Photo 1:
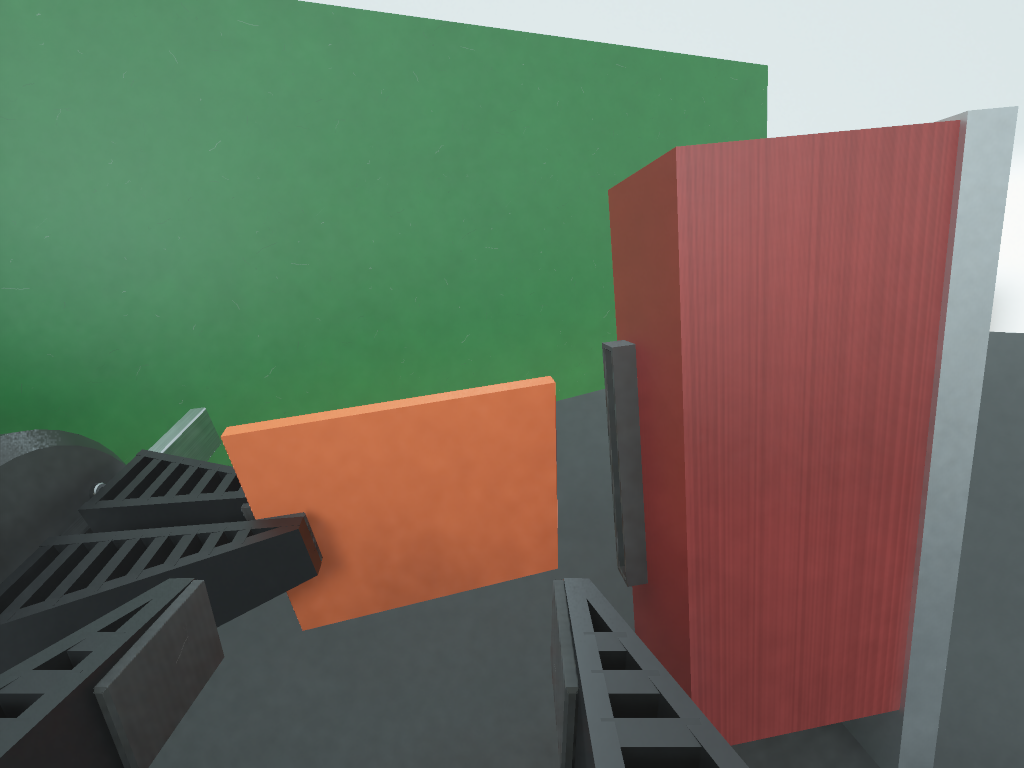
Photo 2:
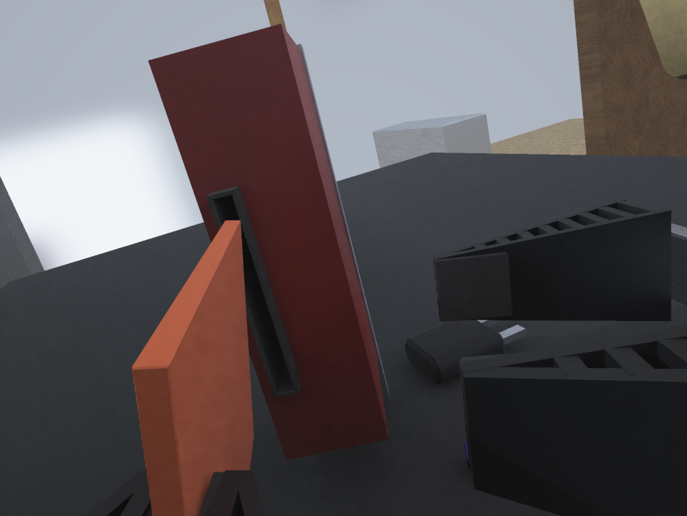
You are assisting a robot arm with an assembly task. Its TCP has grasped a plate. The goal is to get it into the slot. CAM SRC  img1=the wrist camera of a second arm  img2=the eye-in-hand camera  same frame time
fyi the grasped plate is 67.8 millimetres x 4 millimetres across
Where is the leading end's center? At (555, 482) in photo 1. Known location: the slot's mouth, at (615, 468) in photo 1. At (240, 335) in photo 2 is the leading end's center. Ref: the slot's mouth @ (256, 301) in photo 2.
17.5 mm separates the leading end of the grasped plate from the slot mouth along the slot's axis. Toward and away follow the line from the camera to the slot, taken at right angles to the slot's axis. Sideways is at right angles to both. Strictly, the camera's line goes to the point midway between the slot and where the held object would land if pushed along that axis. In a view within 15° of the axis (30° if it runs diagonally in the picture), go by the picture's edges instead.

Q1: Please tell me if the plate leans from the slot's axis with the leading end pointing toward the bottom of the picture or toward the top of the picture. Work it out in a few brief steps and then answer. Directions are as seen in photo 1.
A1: Leading end at (555, 482)
50 mm back along its center line: (379, 518)
If it were straight, that would be at (382, 509)
The difference has a component of 8.4 px toward the bottom of the picture
At about 3.73 px/mm, that's 8.4 / 3.73 = 2.3 mm
Its back end leans asin(2.3 / 50) = 3° that way, so its leading end points toward the top of the picture
=> Up
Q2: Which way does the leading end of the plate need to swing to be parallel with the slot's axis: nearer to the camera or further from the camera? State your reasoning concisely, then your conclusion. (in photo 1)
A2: Leading end at (555, 482)
50 mm back along its center line: (379, 518)
If it were straight, that would be at (382, 509)
The difference has a component of 4.4 px nearer to the camera
At about 0.91 px/mm, that's 4.4 / 0.91 = 4.8 mm
Its back end leans asin(4.8 / 50) = 6° that way, so its leading end points further from the camera
=> Nearer
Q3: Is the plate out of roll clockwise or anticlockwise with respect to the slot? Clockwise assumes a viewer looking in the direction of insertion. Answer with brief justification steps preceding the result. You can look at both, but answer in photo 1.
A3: Across its leading end, its midline runs from (553, 379) to (556, 563)
Matched to the slot, that would run from (544, 369) to (564, 582)
So it's rolled about 14° clockwise
=> Clockwise
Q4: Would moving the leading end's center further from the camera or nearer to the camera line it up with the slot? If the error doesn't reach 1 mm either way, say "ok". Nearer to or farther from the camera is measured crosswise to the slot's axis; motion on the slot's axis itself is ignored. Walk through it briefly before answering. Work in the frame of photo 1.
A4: Photo 1: leading end at (555, 482), slot at (615, 468)
Photo 2: leading end at (240, 335), slot at (256, 301)
Let g be the gap along the axis, d the offset away from photo 1's camera, and s the offset downward in photo 1
s ≈ 1.2 mm
In photo 1 it looks 17.7 mm out along the axis: 0.96 g + 0.27 d = 17.7
In photo 2 it looks 10.6 mm out along the axis: 0.43 g + 0.82 d + 0.38 s = 10.6
Solving: g = 17.5 mm, d = 3.2 mm
=> Nearer
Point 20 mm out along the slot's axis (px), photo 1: (547, 479)
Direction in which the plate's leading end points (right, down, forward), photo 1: [0.97, -0.15, 0.19]
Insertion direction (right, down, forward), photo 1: [0.99, -0.13, 0.08]
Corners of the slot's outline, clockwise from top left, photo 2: (212, 200), (231, 195), (294, 390), (277, 393)
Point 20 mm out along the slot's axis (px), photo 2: (244, 330)
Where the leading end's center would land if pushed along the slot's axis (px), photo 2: (251, 310)
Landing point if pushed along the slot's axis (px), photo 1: (612, 473)
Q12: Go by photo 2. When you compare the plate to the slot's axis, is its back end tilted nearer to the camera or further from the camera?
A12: Nearer
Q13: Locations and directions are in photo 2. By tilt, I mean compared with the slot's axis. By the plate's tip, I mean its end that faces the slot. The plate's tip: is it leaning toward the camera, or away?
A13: away
